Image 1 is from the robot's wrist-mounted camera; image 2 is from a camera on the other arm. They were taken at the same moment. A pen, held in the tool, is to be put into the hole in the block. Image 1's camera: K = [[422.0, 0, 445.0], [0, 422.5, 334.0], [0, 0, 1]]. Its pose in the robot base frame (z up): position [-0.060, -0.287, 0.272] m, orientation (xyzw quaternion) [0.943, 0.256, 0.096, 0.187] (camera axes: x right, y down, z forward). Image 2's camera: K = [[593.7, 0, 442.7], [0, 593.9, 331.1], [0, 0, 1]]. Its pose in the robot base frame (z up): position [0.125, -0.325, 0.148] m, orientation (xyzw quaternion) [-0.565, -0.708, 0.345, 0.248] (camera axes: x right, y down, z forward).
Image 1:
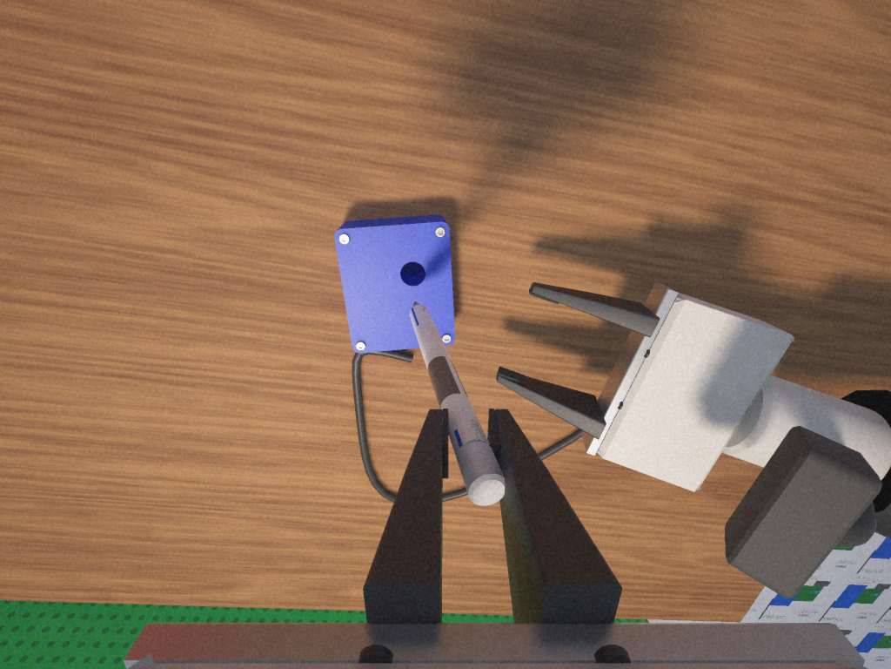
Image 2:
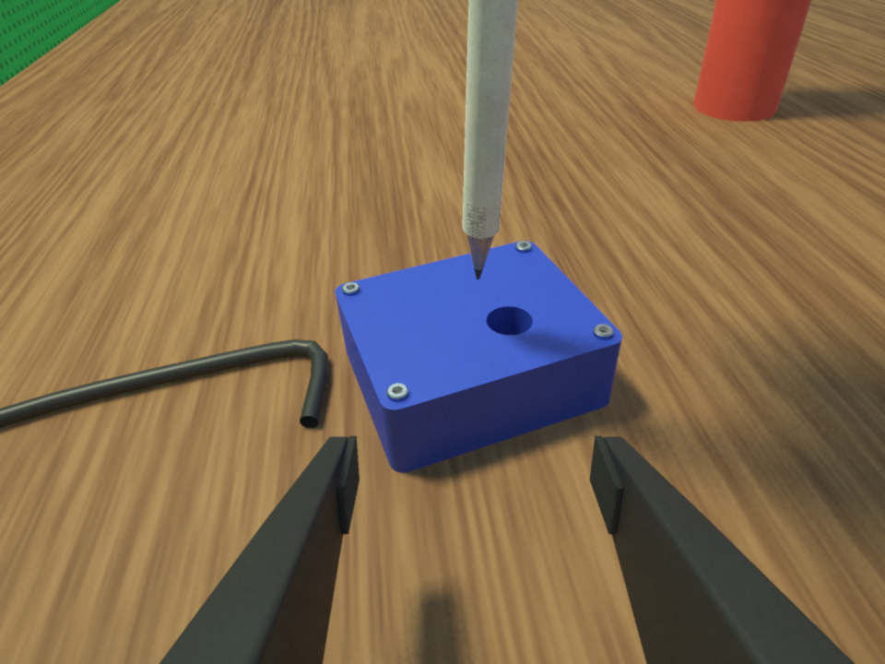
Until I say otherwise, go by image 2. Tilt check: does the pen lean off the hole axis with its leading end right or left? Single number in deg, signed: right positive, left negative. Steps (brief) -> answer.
Leading end at (478, 278)
50 mm back along its center line: (487, 116)
If it were straight, that would be at (477, 108)
The difference has a component of 9.7 px right
At about 4.19 px/mm, that's 9.7 / 4.19 = 2.3 mm
Its tail end leans asin(2.3 / 50) = 3° that way, so its leading end points left
=> -3
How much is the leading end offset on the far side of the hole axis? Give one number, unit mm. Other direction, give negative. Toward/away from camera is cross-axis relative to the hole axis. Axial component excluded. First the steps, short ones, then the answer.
Image 2: leading end at (478, 278), hole at (509, 320)
Image 1: leading end at (414, 302), hole at (412, 274)
Let g be the gap along the axis, d the offset away from image 2's camera, and s the offset to the right in image 2
s ≈ -9.9 mm
In image 2 it looks 12.0 mm out along the axis: 0.78 g + 0.63 d + 0.02 s = 12.0
In image 1 it looks 0.3 mm across the axis (right is positive): -0.92 d + 0.39 s = 0.3
Solving: g = 19.3 mm, d = -4.5 mm
=> -4.5
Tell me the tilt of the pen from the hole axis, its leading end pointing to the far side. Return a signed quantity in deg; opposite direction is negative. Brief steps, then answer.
If it were straight, the pen would be seen about 55° from end-on
It's seen about 50° from end-on
Its tail end leans 55 - 50 = 5° to the near side, so its leading end points to the far side
=> 5
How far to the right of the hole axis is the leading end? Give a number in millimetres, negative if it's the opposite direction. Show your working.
Leading end at (478, 278), hole at (509, 320)
Gap along the axis ≈ 19.2 mm
Pushed straight in, it lands at (478, 328)
Its miss has a component of 31.1 px left
Scale that way ≈ 3.15 px/mm
Offset = 31.1 / 3.15 = 9.9 mm
=> -9.9
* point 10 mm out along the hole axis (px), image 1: (413, 278)
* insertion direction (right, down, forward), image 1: [-0.08, -0.40, 0.91]
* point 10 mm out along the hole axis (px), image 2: (510, 295)
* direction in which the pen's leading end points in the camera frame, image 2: [0.00, 0.70, 0.71]
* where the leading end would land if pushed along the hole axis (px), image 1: (414, 291)
